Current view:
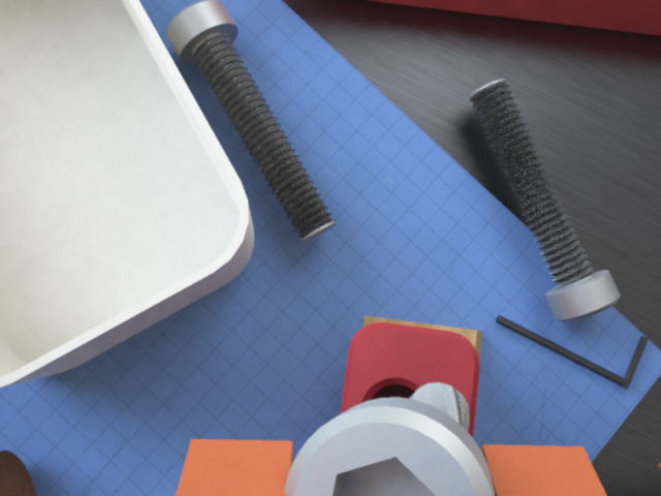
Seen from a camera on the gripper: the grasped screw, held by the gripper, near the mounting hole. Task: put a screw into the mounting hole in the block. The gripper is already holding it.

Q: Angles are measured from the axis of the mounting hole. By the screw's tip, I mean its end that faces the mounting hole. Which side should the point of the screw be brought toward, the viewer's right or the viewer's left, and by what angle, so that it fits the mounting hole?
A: The viewer's left, 4.7°
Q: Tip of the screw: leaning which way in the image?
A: Right
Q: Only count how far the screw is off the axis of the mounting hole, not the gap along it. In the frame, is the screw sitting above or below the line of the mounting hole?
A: Above
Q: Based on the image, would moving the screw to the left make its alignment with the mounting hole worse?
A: No
